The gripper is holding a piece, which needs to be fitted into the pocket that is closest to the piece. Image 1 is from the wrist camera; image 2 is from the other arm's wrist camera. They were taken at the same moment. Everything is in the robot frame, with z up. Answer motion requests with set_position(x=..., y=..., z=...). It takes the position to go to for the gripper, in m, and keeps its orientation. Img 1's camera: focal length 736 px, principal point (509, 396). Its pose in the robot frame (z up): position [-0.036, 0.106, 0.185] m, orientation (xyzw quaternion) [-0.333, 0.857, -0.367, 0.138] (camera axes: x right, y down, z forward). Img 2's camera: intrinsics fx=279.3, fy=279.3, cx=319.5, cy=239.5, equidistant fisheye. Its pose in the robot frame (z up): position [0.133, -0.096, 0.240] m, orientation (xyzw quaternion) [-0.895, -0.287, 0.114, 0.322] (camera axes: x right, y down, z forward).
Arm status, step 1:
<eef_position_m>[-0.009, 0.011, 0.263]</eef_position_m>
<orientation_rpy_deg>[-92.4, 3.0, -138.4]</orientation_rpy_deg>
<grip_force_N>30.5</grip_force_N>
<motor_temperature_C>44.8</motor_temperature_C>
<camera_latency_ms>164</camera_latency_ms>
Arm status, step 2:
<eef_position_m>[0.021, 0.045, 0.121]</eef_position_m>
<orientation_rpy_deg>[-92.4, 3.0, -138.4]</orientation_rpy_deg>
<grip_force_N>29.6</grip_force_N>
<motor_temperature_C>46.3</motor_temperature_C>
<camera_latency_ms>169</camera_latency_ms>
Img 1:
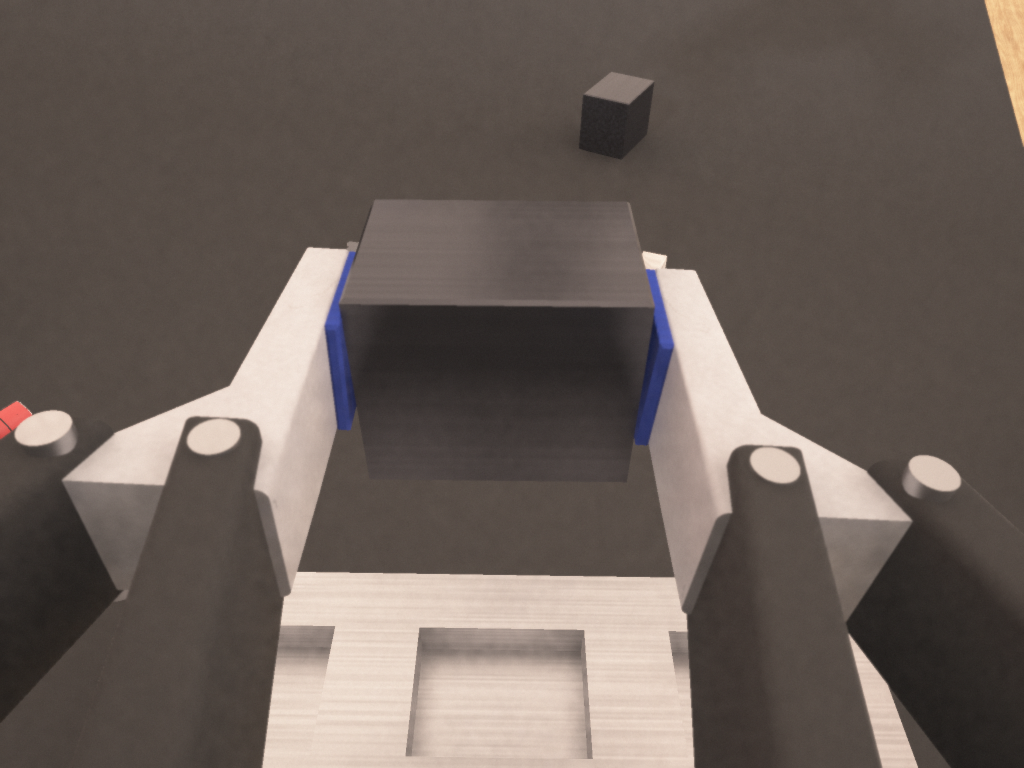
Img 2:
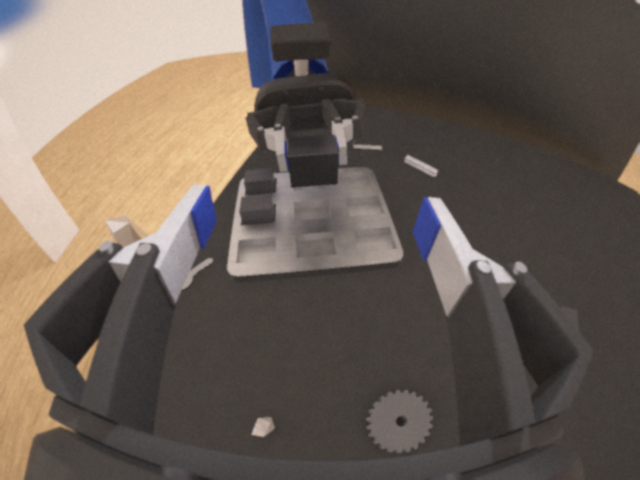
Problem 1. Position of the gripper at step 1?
[-0.009, 0.011, 0.263]
